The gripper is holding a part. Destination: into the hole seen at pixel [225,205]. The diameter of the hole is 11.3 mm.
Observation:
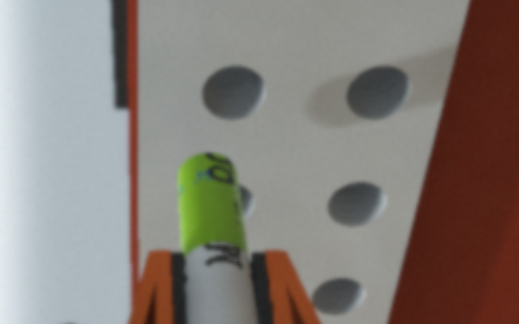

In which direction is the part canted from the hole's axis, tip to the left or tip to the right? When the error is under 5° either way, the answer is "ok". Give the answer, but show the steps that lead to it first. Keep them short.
Tip at [207, 175]
30 mm back along its center line: [219, 296]
If it were straight, that would be at [217, 297]
The difference has a component of 2.0 px to the right
At about 6.59 px/mm, that's 2.0 / 6.59 = 0.3 mm
Its back end leans asin(0.3 / 30) = 1° that way, so its tip points to the left
Final answer: ok
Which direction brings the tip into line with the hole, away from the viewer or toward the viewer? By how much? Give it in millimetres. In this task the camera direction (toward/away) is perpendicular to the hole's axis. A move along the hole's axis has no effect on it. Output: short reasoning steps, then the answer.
Tip at [207, 175], hole at [225, 205]
Gap along the axis ≈ 10.9 mm
Pushed straight in, it lands at [204, 138]
Its miss has a component of 68.4 px toward the viewer
Scale that way ≈ 4.17 px/mm
Offset = 68.4 / 4.17 = 16.4 mm
Final answer: 16.4 mm away
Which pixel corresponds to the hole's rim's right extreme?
[254, 202]
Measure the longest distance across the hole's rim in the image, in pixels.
58
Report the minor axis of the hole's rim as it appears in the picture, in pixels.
44
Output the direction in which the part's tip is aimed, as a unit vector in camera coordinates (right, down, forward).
[-0.01, -0.68, 0.73]
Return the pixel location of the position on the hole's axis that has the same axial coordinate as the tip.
[229, 242]
